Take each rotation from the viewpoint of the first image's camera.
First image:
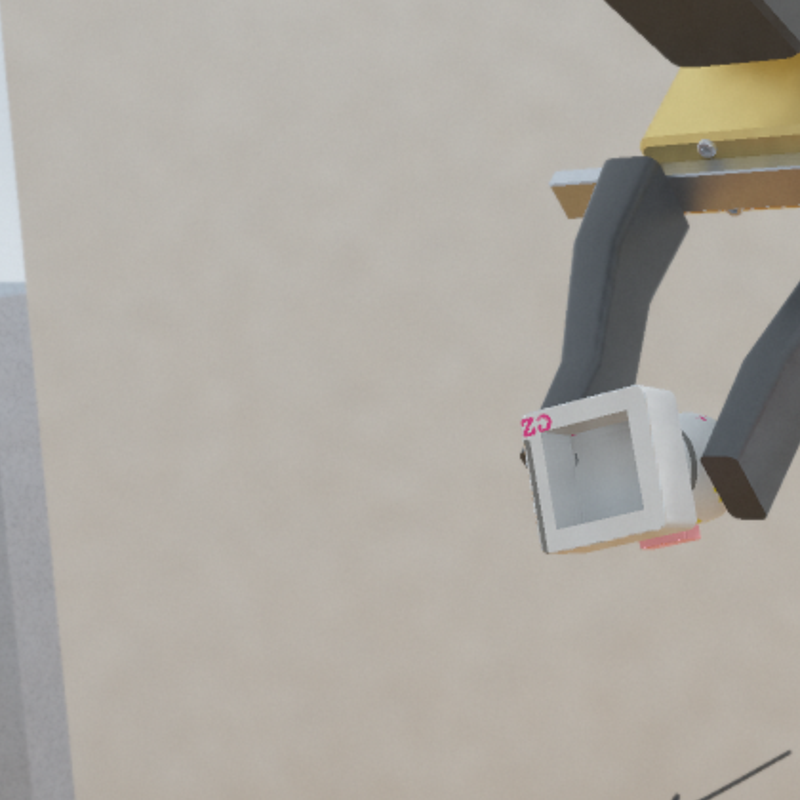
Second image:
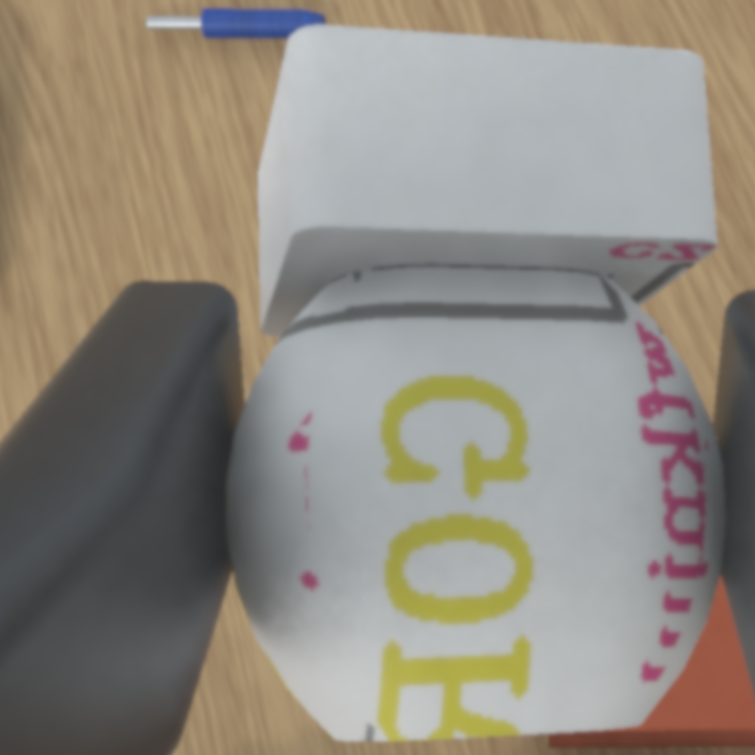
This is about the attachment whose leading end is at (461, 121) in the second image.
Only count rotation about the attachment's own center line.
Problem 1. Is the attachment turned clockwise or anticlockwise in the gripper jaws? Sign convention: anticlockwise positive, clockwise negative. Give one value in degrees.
13
